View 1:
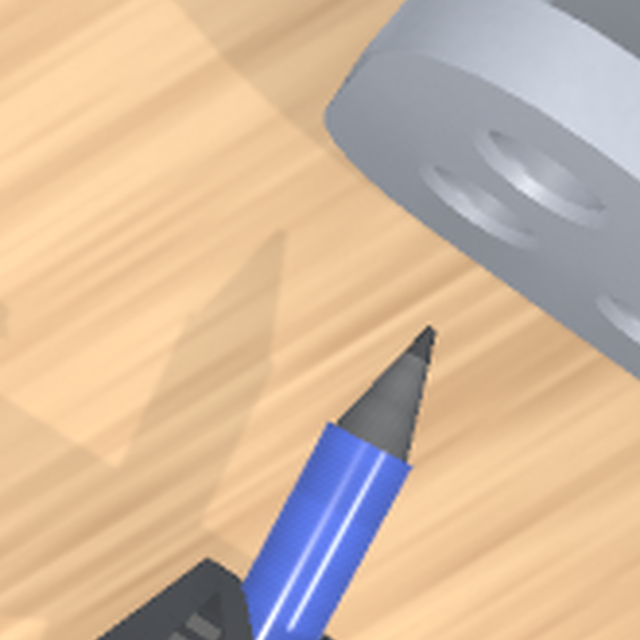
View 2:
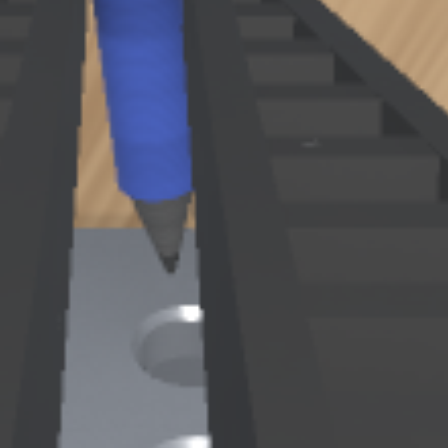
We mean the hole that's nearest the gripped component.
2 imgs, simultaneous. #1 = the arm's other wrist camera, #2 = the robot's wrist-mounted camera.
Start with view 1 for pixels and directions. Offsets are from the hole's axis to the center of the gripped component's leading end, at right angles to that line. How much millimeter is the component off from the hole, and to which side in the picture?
2 mm to the right
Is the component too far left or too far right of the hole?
right
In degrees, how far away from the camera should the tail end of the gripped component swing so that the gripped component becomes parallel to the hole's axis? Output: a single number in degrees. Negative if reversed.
-5
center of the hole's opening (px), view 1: [479, 208]
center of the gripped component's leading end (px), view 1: [432, 328]
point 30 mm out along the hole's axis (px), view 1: [290, 492]
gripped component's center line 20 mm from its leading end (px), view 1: [325, 528]
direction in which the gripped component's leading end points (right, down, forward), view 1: [0.47, -0.87, -0.16]
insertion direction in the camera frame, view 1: [0.56, -0.83, -0.07]
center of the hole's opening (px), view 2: [190, 345]
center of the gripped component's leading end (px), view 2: [171, 271]
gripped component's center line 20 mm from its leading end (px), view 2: [150, 103]
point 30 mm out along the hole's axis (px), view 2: [195, 110]
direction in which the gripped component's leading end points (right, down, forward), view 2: [0.11, 0.90, 0.42]
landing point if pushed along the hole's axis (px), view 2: [170, 354]
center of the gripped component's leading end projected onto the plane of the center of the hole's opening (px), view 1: [503, 221]
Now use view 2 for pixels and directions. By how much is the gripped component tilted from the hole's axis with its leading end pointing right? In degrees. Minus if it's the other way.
7
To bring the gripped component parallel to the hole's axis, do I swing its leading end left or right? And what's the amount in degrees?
7° left
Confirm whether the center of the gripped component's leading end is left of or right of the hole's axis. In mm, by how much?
2 mm left
